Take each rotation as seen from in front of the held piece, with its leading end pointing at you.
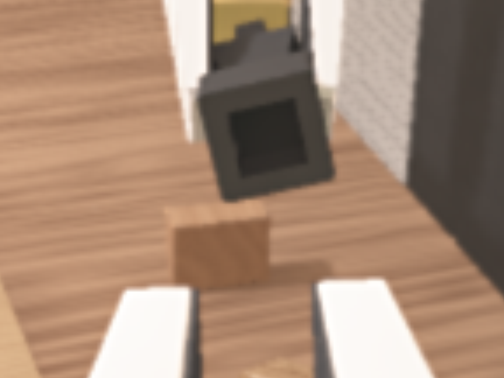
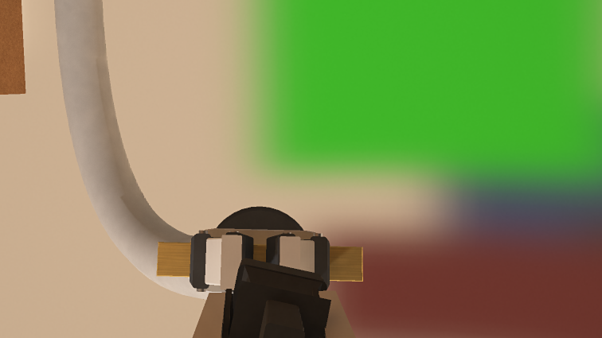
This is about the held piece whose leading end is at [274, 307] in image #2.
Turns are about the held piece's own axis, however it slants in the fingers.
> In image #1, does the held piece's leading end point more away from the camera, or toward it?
toward
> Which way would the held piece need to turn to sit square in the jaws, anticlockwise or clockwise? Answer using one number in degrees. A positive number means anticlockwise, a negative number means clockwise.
-13
